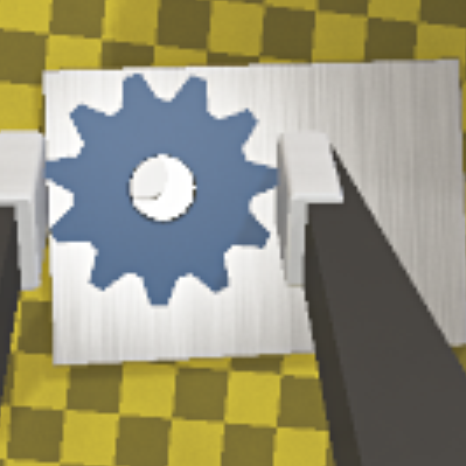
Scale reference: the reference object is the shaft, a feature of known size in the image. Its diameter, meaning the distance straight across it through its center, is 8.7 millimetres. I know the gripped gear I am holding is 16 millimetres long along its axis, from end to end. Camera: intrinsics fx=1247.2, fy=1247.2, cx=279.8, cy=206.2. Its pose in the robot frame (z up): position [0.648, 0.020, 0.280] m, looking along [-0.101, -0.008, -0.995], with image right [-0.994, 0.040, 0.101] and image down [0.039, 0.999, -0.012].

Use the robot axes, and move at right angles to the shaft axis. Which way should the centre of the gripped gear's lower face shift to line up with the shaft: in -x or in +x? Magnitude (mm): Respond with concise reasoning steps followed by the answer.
Move right ≈ -3.0 mm, along [-1.00, 0.04, 0.00]
Move down in the image ≈ -3.5 mm, along [0.04, 1.00, 0.00]
x: -3.0 × -1.0 + -3.5 × 0.04 = 2.9 mm
Answer: 2.9 mm +x
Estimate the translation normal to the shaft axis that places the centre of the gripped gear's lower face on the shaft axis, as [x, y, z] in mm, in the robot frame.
[2.9, -3.6, 0.0]
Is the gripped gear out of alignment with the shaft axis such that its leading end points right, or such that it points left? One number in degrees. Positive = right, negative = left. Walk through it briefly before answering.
Leading end at x=162, y=187
10 mm back along its center line: x=162, y=188
If it were straight, that would be at x=162, y=185
The difference has a component of 0.5 px left
At about 6.88 px/mm, that's 0.5 / 6.88 = 0.1 mm
Its top leans asin(0.1 / 10) = 1° that way, so its leading end points right
Answer: +1
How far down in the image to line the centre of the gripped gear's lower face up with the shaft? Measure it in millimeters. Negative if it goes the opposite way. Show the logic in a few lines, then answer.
Leading end at x=162, y=187, shaft at x=144, y=175
Gap along the axis ≈ 41.5 mm
Pushed straight on, it lands at x=160, y=193
Its miss has a component of 18.5 px down in the image
Scale that way ≈ 5.35 px/mm
Offset = 18.5 / 5.35 = 3.5 mm
Answer: -3.5
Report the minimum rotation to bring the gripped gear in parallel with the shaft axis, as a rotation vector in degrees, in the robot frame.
[2, 0, 0]
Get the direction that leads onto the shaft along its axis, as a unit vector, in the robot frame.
[0.00, 0.00, -1.00]
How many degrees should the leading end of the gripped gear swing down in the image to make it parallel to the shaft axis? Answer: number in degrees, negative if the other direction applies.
+2
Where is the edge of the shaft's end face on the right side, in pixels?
x=168, y=175
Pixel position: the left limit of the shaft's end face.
x=121, y=175
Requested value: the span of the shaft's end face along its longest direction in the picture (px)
47
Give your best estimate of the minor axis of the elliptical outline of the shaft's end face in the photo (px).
46
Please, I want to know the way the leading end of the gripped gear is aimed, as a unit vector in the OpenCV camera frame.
[-0.09, -0.03, 1.00]
